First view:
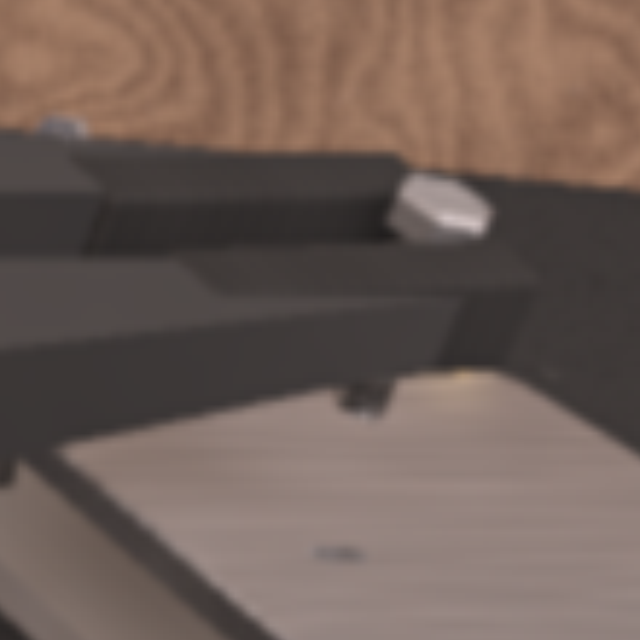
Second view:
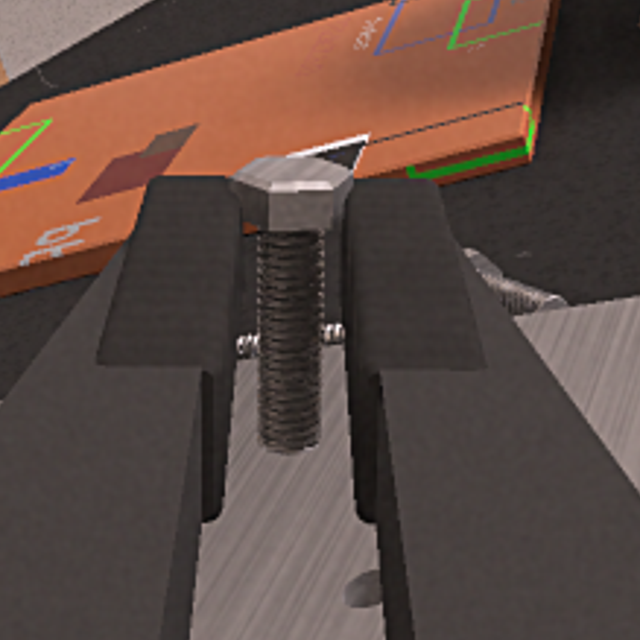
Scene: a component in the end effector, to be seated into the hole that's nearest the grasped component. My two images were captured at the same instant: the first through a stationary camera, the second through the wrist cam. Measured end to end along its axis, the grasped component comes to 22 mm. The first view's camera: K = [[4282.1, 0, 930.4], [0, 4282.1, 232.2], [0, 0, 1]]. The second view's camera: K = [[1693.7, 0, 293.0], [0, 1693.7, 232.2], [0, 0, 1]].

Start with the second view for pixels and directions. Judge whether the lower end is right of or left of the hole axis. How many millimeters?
2.2 mm left
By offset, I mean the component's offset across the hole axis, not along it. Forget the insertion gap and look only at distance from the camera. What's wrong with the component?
Too far from the camera.
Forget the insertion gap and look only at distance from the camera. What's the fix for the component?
Move it toward the camera.
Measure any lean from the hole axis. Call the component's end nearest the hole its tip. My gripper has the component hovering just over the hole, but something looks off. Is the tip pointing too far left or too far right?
Too far left.
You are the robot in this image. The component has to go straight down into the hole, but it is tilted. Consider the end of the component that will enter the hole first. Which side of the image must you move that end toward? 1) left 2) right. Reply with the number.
2
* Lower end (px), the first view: [358, 406]
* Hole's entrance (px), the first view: [338, 554]
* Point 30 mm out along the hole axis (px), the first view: [379, 218]
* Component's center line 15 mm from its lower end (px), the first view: [420, 262]
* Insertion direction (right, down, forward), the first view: [-0.14, 0.97, 0.18]
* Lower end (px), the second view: [288, 442]
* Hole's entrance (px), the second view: [373, 587]
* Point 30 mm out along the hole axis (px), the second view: [243, 237]
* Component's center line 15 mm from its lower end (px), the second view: [291, 254]
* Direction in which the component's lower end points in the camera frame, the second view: [-0.01, 0.95, 0.31]
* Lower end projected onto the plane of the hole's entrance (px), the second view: [340, 578]
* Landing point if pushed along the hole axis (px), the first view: [341, 542]
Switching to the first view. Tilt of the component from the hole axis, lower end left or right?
Left
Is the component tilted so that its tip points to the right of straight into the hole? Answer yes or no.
no
